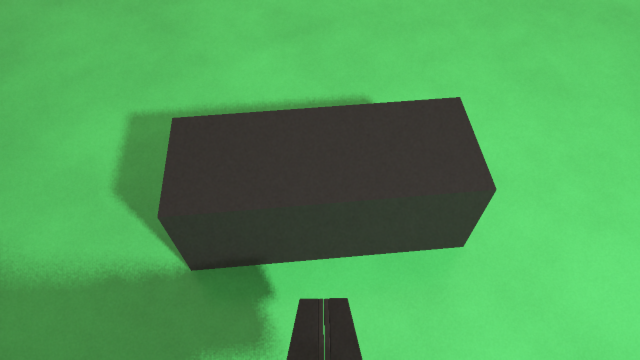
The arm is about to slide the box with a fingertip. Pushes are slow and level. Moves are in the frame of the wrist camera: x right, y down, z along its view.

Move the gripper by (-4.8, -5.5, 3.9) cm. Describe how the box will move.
It slides, and turns clockwise by about 30° (seen from above).

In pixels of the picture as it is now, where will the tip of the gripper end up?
(206, 154)

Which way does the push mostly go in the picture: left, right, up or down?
up

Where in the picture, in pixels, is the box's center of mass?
(323, 185)

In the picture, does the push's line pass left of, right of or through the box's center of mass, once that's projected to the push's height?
Left of it
